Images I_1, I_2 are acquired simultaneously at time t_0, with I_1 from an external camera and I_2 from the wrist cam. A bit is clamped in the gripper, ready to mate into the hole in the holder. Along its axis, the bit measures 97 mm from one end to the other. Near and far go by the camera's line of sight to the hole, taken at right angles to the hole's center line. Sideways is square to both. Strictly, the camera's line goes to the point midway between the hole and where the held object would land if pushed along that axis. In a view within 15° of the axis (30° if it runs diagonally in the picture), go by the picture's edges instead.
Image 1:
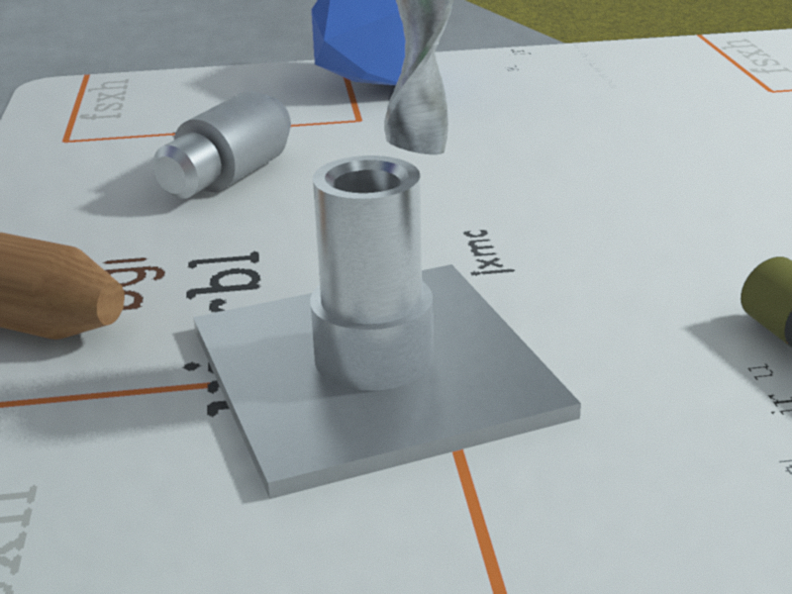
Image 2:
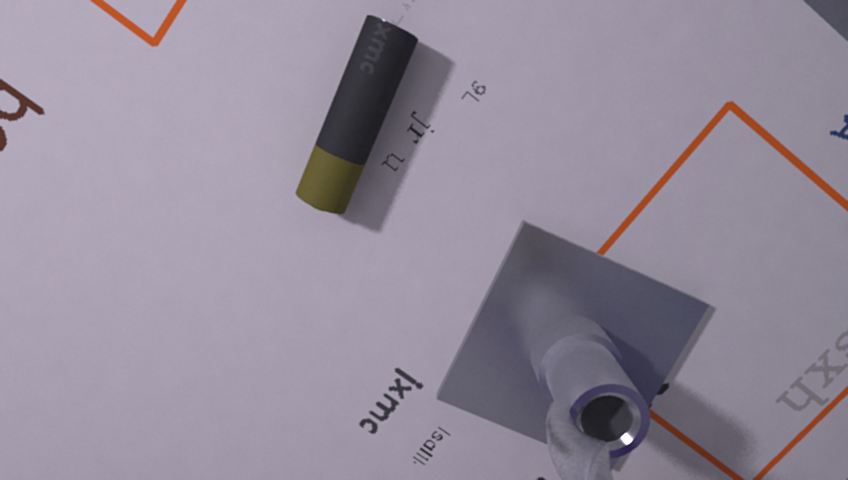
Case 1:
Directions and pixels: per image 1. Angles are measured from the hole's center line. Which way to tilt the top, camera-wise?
Away from the camera.

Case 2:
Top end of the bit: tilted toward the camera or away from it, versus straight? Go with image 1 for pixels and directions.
Toward

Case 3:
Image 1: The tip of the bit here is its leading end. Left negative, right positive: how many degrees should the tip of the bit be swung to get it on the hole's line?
3°

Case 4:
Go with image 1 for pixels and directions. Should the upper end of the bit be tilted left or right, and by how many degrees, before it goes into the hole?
Left, 3 degrees

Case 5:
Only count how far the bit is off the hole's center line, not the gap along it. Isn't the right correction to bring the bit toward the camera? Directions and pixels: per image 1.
Yes

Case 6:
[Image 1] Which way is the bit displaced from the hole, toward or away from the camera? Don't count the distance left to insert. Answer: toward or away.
away

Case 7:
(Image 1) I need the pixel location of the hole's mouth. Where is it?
(366, 176)

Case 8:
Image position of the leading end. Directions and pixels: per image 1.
(415, 145)

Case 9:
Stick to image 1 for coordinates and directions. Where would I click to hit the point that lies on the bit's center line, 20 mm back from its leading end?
(420, 43)

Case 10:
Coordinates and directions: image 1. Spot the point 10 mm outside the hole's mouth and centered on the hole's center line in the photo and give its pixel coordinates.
(364, 123)

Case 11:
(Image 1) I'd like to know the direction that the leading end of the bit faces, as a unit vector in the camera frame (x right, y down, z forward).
[-0.04, 0.81, 0.58]

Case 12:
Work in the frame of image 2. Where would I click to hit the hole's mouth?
(608, 422)

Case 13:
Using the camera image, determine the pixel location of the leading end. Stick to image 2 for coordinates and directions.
(561, 424)

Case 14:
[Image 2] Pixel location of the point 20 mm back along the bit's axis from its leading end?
(587, 466)

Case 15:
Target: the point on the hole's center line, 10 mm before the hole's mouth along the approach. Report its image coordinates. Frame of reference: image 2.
(621, 446)

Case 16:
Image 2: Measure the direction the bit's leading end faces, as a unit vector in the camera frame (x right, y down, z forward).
[-0.03, -0.12, 0.99]

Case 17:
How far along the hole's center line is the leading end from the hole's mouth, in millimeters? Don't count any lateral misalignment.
2.7 mm

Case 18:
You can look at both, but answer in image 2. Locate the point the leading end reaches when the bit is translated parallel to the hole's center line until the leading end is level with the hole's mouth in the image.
(559, 417)

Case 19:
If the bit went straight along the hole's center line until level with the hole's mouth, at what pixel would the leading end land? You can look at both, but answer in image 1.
(415, 159)

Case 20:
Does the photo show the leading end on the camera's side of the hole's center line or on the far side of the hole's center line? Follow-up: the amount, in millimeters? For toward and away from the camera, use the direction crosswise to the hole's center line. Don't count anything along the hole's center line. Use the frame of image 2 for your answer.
camera's side, 6.1 mm
